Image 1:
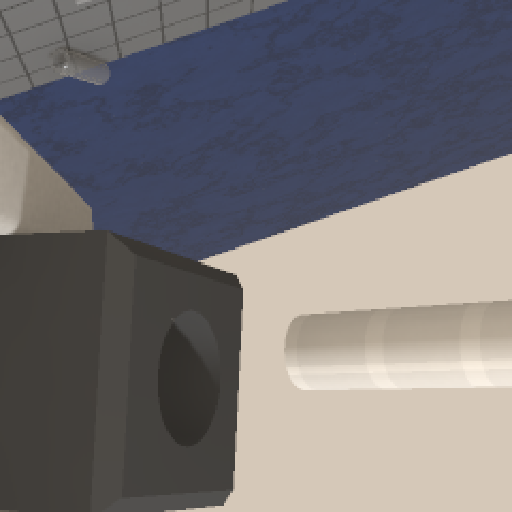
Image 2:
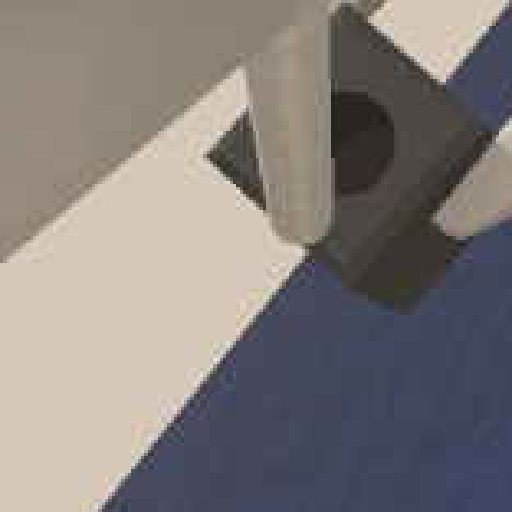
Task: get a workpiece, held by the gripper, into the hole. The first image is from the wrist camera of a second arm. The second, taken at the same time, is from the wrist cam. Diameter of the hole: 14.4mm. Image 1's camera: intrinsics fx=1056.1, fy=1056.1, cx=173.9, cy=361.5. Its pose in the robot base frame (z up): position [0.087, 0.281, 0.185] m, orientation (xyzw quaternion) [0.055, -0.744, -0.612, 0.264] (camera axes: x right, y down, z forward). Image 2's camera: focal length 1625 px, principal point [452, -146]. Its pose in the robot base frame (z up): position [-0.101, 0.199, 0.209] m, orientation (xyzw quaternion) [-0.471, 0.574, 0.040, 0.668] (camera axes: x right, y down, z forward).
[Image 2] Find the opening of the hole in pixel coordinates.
[344, 142]
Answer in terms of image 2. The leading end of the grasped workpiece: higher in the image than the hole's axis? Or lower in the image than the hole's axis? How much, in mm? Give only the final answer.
Lower, 10.4 mm
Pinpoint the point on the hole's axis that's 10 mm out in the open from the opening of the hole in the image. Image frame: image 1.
[278, 381]
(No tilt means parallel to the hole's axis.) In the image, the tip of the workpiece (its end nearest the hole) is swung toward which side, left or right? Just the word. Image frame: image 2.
left
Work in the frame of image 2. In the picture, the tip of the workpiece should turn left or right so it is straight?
right
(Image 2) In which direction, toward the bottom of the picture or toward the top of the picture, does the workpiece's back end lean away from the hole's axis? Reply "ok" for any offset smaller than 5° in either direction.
Up
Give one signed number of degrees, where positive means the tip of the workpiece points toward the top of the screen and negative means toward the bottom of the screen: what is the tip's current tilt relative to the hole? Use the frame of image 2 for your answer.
-7
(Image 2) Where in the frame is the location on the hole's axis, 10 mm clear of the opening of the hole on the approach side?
[332, 131]
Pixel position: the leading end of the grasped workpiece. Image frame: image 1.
[305, 352]
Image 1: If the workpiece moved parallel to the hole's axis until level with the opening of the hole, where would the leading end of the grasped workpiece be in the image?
[234, 351]
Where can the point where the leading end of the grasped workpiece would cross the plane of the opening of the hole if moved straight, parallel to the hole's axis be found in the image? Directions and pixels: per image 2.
[312, 220]
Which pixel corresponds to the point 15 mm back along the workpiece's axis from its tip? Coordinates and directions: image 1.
[430, 347]
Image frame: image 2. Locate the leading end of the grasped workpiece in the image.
[301, 212]
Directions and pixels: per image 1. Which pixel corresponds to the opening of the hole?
[190, 378]
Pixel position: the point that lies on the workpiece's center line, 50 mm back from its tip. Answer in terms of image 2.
[290, 102]
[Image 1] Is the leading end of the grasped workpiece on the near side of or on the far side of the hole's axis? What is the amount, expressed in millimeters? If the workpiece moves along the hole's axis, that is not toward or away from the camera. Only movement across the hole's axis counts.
Far side, 10.7 mm
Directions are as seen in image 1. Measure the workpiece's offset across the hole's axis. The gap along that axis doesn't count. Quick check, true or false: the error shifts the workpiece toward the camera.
False
